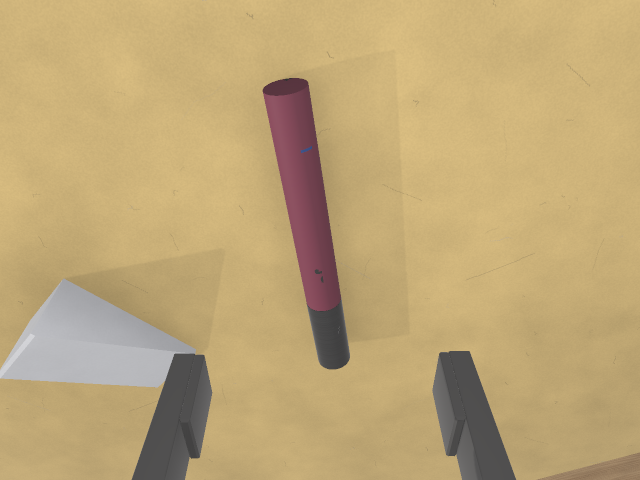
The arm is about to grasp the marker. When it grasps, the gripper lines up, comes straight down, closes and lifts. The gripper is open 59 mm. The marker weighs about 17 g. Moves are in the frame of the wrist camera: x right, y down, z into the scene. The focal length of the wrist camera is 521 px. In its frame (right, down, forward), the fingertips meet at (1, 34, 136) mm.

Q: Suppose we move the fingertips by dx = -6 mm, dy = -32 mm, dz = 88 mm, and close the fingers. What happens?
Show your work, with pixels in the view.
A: Open fingertips: (238, 246) and (375, 244)
Their height above the table: 5 mm
Way in: clear.
The fingers overlap it by 11 mm from their tips.
Width at the pads: 17 mm
Once gripped, the pads press on it head-on.
Weight: about 17 g
Center of mass: (314, 247), 2 mm horizontally from the middle of where it's gripped
The pads can hold that.
Answer: It's held firmly, and lifts cleanly.
